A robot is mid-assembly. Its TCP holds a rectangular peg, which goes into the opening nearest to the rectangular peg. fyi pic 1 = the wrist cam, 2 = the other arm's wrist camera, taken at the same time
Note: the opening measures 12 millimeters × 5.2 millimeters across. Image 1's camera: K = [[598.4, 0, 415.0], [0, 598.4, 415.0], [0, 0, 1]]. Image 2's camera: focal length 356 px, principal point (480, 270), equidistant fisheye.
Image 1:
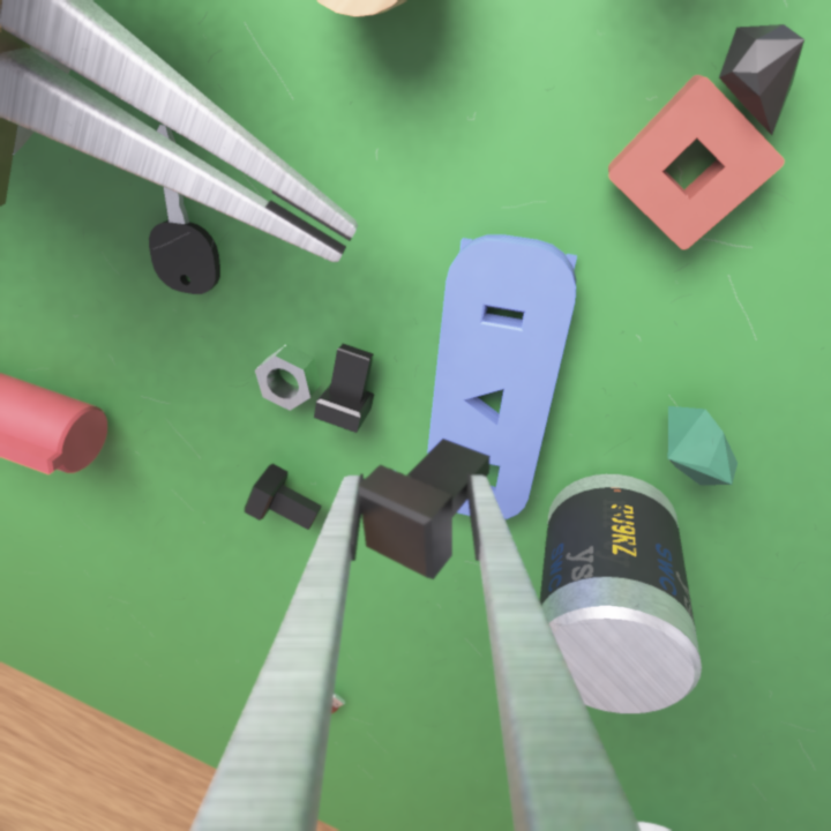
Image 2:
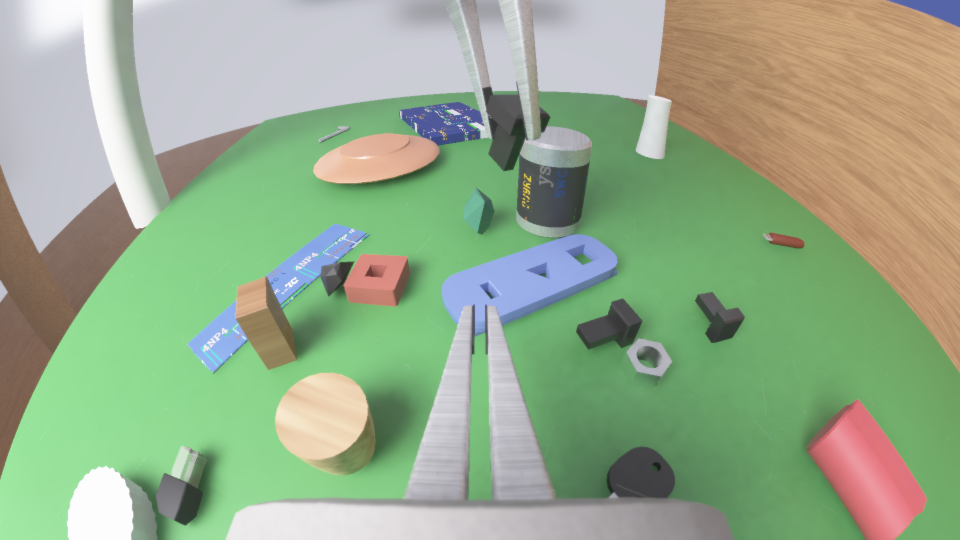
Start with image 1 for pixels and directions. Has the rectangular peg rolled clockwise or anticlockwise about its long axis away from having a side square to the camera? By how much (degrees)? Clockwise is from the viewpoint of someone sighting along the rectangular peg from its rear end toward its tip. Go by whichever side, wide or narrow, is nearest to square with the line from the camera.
anticlockwise, 30°

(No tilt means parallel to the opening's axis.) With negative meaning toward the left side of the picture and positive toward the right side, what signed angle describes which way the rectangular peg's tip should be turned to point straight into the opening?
-18°

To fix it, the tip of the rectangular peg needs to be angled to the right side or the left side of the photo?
It needs to be angled to the left side.

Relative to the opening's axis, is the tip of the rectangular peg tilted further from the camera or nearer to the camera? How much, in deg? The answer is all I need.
nearer, 9°

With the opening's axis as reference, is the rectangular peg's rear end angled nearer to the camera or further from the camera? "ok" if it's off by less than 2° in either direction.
further

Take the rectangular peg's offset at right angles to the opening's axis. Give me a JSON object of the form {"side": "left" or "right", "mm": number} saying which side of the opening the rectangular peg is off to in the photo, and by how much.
{"side": "right", "mm": 2.0}

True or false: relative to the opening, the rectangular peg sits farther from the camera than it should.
True

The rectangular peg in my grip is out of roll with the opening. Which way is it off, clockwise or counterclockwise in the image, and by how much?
Counterclockwise, by 5°.

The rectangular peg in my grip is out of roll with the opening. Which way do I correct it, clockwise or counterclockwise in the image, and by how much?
Clockwise, by 5°.
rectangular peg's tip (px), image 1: (466, 454)
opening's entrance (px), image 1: (503, 317)
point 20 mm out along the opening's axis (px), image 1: (493, 345)
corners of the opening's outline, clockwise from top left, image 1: (484, 306), (524, 313), (521, 329), (482, 322)
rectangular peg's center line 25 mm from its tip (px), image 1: (401, 527)
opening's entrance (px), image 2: (489, 289)
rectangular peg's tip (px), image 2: (500, 162)
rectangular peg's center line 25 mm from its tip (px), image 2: (519, 110)
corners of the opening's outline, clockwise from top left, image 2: (479, 283), (488, 280), (500, 294), (491, 298)
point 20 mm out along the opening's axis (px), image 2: (490, 257)
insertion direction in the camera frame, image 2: [0.01, 0.78, 0.63]
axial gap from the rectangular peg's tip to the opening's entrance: 65.2 mm
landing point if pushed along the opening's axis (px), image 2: (497, 284)
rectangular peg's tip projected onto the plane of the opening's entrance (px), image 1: (504, 333)

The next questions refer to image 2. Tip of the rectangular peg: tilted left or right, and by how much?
Left by 15°

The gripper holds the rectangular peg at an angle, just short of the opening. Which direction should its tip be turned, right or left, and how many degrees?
Right, 15 degrees
